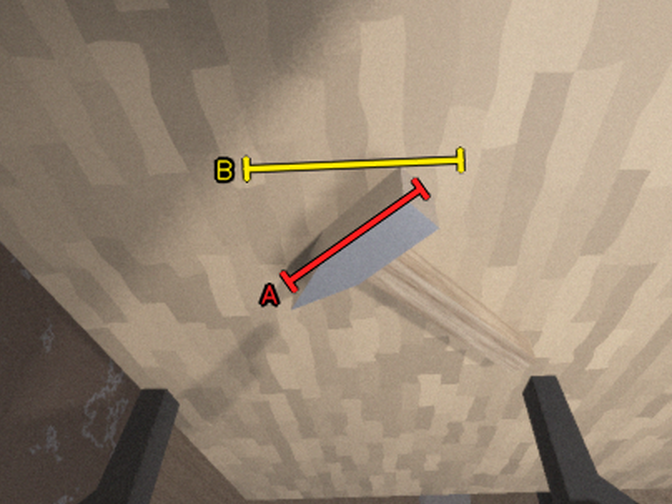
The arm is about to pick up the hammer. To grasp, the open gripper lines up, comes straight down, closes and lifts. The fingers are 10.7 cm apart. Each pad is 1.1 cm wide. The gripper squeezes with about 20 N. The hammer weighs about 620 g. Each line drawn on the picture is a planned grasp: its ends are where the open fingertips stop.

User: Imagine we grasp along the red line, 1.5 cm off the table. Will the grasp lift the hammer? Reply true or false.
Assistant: false
